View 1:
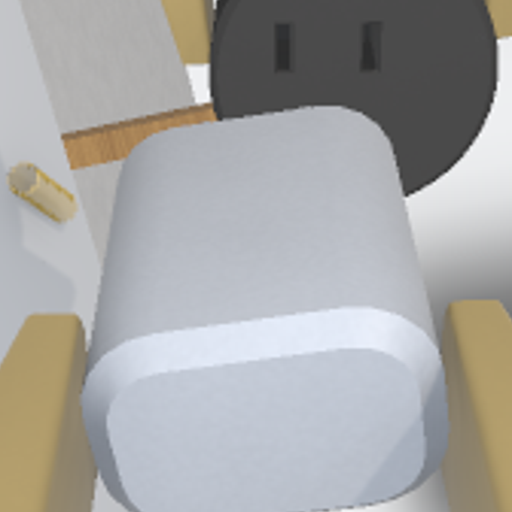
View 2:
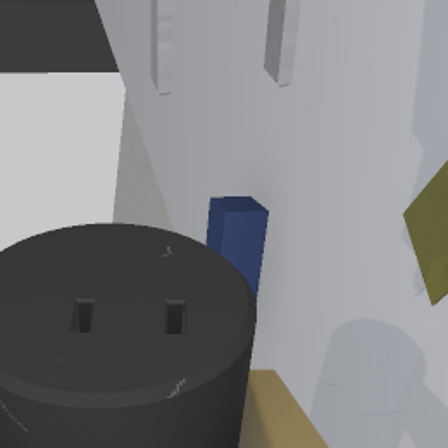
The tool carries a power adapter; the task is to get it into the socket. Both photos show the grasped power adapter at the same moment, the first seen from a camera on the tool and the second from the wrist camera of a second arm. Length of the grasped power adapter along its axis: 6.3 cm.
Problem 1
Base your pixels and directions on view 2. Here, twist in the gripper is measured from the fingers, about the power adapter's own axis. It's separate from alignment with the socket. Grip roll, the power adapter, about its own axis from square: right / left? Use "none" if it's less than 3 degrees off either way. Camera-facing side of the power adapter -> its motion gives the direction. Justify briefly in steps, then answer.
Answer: Across its leading end, its midline runs from (154, 87) to (283, 78)
Square in the fingers, that would run from (153, 85) to (285, 81)
So it's rolled about 7° right
Answer: right
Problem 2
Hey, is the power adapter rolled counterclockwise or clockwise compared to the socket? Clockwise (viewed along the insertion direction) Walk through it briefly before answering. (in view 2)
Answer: Across its leading end, its midline runs from (154, 87) to (283, 78)
Matched to the socket, that would run from (153, 85) to (285, 81)
So it's rolled about 8° counterclockwise
Answer: counterclockwise
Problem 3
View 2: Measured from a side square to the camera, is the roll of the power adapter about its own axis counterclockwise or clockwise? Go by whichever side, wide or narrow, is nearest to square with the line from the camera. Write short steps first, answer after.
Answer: Across its leading end, its midline runs from (154, 87) to (283, 78)
Square to the camera, that would run from (154, 84) to (285, 82)
So it's rolled about 12° counterclockwise
Answer: counterclockwise
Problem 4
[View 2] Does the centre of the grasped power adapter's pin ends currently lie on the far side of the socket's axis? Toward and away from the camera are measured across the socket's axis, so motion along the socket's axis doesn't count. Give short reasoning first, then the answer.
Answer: View 2: leading end at (219, 83), socket at (129, 315)
View 1: leading end at (258, 135), socket at (327, 48)
Let g be the gap along the axis, d the offset away from view 2's camera, and s the offset to the right in view 2
s ≈ 9.9 mm
In view 2 it looks 25.0 mm out along the axis: 0.8 g + 0.59 d - 0.04 s = 25.0
In view 1 it looks 9.6 mm out along the axis: 0.3 g + 0.95 d - 0.13 s = 9.6
Solving: g = 30.4 mm, d = 1.9 mm
Answer: yes
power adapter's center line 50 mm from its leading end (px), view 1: (265, 355)
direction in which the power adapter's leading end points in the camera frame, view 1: [-0.02, -0.58, 0.82]
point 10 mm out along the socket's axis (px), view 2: (128, 252)
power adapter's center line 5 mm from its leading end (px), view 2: (221, 32)
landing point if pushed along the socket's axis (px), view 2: (201, 308)
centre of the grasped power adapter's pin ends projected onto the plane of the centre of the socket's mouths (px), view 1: (260, 62)
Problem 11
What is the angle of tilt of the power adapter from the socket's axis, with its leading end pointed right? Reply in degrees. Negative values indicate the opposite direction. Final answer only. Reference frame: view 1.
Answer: -1
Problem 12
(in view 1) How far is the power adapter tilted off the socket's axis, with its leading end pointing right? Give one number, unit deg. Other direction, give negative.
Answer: -1
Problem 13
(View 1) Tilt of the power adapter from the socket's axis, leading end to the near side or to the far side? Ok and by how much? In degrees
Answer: near side, 4 degrees
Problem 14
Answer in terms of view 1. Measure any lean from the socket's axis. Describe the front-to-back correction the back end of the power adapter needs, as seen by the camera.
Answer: Leaning toward the camera
